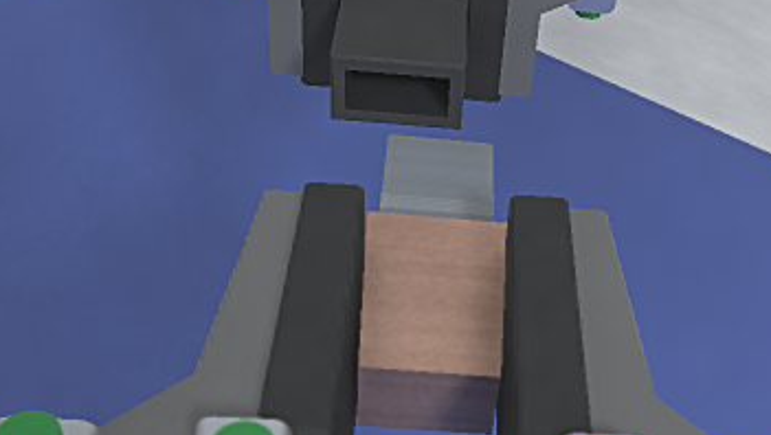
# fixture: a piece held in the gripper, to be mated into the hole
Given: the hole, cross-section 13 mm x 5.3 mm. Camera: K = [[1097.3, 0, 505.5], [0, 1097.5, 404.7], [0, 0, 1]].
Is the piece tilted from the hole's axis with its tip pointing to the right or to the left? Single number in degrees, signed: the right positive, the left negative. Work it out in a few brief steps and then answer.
Tip at (439, 155)
30 mm back along its center line: (431, 316)
If it were straight, that would be at (431, 316)
The difference has a component of 0.0 px to the right
At about 10.07 px/mm, that's 0.0 / 10.07 = 0.0 mm
Its rear end leans asin(0.0 / 30) = 0° that way
Final answer: 0
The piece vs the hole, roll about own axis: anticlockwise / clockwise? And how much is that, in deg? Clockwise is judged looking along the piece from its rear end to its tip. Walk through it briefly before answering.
Across its tip, its midline runs from (390, 151) to (488, 160)
Matched to the hole, that would run from (390, 151) to (488, 159)
So it's rolled about 1° clockwise
Final answer: clockwise, 1°
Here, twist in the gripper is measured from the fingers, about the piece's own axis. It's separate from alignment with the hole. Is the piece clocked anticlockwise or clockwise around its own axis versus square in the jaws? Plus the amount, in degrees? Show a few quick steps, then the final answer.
Across its tip, its midline runs from (390, 151) to (488, 160)
Square in the fingers, that would run from (390, 152) to (488, 158)
So it's rolled about 2° clockwise
Final answer: clockwise, 2°
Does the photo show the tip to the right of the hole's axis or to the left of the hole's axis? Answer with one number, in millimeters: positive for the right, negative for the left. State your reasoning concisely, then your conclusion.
Tip at (439, 155), hole at (397, 93)
Gap along the axis ≈ 10.7 mm
Pushed straight in, it lands at (441, 110)
Its miss has a component of 45.7 px to the right
Scale that way ≈ 8.02 px/mm
Offset = 45.7 / 8.02 = 5.7 mm
Final answer: +5.7
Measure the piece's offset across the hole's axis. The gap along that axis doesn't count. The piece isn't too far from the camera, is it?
Yes, it is.
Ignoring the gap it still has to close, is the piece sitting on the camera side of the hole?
No
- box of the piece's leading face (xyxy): [389, 134, 490, 175]
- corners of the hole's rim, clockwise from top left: (344, 69), (450, 78), (447, 117), (344, 108)
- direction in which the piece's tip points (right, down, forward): [-0.02, -0.70, 0.72]
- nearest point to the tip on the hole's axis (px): (392, 138)
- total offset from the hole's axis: 5.9 mm
